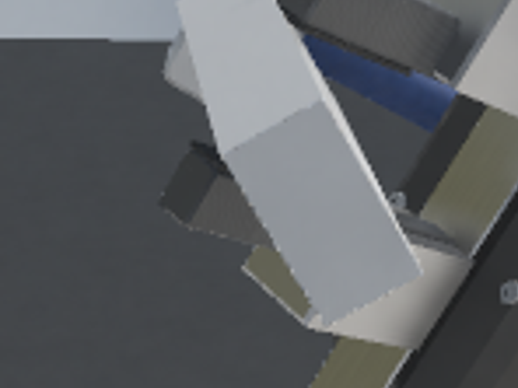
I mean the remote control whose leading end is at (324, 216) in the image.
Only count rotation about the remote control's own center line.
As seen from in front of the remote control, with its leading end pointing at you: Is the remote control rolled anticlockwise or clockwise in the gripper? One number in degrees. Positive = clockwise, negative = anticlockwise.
+30
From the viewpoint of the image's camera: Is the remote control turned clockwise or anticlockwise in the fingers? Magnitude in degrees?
30 degrees clockwise
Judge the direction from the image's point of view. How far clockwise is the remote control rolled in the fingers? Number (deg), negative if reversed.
+30
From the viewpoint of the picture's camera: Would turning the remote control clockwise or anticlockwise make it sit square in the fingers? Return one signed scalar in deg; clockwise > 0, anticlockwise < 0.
-30
